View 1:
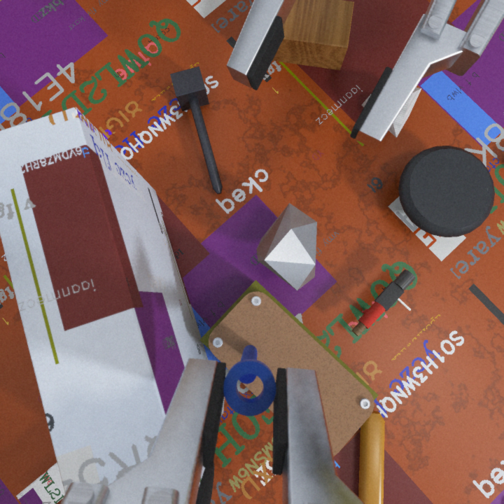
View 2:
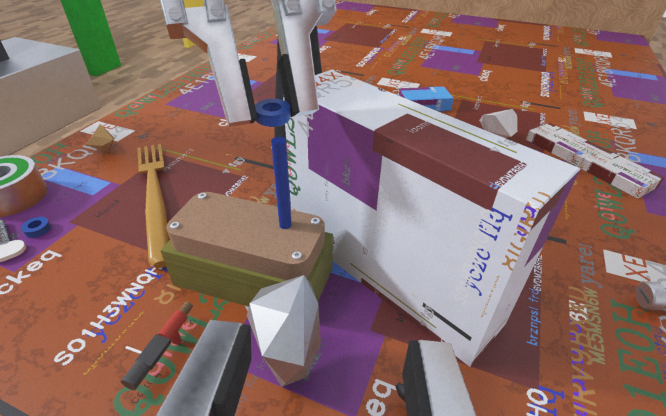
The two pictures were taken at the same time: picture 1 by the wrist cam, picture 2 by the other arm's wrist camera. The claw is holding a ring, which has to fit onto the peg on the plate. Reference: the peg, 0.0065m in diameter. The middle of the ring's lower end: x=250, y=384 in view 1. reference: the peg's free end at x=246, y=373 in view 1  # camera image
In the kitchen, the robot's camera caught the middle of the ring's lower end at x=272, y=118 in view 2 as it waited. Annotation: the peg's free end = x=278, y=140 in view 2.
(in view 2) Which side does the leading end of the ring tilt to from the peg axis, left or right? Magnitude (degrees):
left, 1 degree

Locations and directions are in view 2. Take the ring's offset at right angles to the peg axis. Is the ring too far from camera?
Yes
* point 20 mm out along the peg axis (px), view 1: x=244, y=388
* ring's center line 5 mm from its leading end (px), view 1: x=249, y=388
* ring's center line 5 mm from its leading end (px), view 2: x=272, y=107
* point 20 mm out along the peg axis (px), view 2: x=274, y=97
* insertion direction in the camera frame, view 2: [-0.01, 0.77, 0.64]
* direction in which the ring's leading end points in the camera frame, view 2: [-0.03, 0.75, 0.66]
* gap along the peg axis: 11 mm
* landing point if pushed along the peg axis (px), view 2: x=274, y=139
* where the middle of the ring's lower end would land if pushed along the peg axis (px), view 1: x=250, y=377

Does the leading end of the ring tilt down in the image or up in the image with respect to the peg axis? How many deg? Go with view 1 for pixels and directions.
down, 2 degrees
